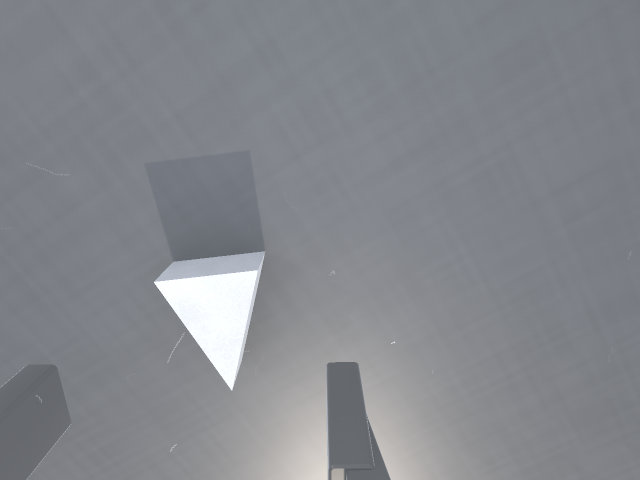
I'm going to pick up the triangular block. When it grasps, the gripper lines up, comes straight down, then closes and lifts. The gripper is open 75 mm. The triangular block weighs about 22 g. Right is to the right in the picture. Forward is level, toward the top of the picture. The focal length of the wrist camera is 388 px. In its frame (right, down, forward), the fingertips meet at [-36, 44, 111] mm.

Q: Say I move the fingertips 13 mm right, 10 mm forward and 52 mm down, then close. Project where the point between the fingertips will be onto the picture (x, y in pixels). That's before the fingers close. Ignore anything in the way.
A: [263, 284]

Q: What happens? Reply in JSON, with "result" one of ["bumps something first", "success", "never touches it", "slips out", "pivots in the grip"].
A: {"result": "bumps something first"}

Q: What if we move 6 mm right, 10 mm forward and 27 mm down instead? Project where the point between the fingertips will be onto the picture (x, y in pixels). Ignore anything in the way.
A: [233, 317]
